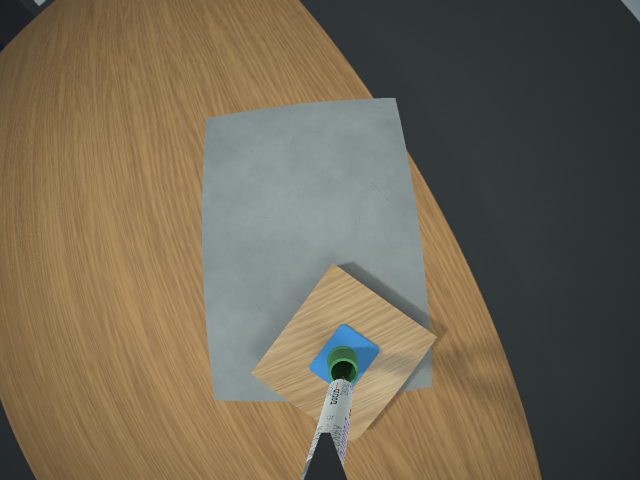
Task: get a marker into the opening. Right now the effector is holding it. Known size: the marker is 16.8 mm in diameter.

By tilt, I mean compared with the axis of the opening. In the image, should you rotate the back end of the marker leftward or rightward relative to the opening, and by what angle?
Rightward, 7°
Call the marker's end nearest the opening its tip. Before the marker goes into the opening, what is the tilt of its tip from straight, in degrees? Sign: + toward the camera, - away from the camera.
+9°
